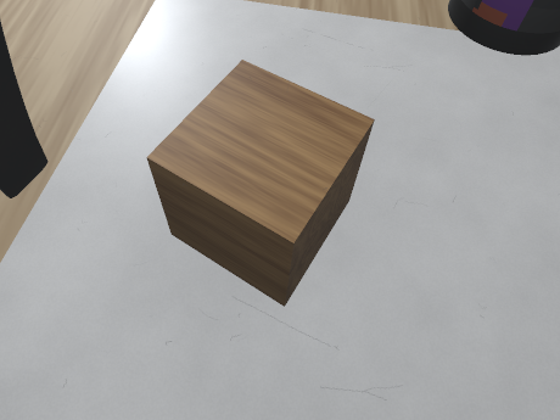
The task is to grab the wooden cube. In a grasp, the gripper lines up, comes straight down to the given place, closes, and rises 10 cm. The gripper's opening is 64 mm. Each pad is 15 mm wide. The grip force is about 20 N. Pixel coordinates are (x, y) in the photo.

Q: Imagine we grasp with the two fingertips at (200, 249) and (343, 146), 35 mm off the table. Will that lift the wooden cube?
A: No
